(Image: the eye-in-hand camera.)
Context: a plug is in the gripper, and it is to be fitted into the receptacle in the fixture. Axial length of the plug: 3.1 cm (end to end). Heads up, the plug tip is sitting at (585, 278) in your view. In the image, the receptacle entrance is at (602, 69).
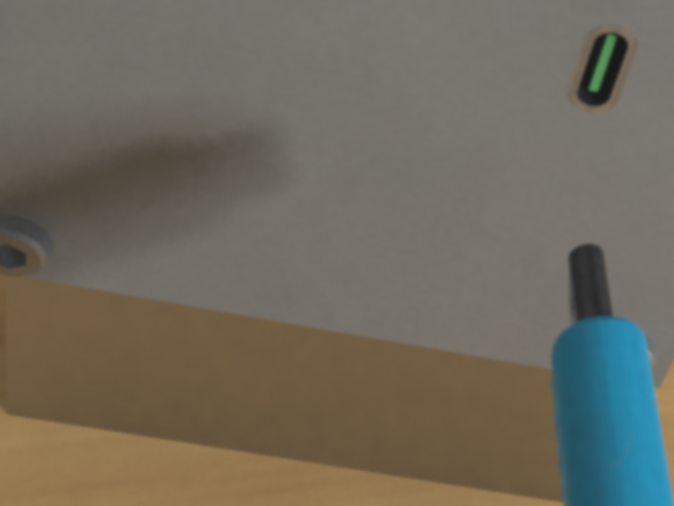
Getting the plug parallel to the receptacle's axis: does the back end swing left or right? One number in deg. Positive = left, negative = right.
10

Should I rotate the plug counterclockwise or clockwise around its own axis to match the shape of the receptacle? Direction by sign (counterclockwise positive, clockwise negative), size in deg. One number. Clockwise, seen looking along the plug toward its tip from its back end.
-14

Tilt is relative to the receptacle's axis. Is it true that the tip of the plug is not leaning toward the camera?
No

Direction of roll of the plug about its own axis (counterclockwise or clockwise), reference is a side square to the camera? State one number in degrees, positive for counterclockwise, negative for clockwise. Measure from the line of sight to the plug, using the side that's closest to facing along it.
-4

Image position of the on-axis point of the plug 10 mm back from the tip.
(603, 408)

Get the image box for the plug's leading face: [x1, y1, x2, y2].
[567, 241, 603, 312]

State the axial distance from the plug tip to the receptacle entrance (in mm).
21.3 mm

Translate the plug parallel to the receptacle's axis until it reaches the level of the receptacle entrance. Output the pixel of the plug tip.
(601, 69)
